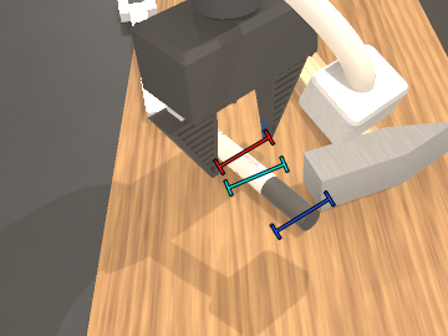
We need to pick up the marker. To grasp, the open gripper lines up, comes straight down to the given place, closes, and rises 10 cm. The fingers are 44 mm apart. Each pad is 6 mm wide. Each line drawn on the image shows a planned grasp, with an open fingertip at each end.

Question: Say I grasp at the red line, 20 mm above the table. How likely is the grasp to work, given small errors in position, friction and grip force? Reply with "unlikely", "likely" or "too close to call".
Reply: unlikely
